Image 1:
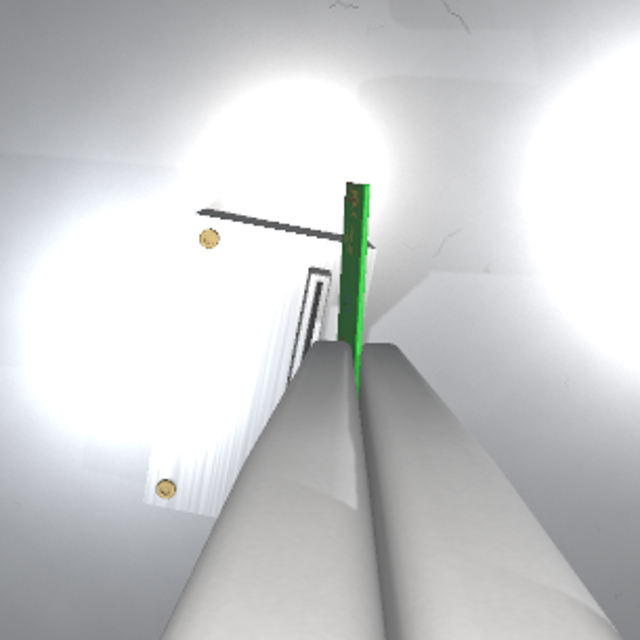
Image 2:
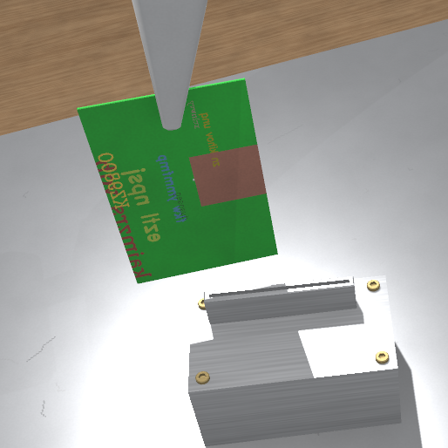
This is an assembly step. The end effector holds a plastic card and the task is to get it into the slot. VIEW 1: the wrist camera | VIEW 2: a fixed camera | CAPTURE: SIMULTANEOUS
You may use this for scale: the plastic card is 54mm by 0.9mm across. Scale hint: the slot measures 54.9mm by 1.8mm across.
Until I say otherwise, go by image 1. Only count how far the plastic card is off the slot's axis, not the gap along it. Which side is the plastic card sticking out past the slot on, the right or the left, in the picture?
right

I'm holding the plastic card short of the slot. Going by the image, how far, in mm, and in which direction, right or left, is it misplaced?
10 mm, right

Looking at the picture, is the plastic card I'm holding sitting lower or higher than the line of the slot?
higher

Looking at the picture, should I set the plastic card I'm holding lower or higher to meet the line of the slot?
lower

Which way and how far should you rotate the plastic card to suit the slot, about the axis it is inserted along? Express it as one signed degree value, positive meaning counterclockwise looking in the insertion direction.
-8°

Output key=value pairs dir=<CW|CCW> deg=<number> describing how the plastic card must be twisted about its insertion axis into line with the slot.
dir=CW deg=8
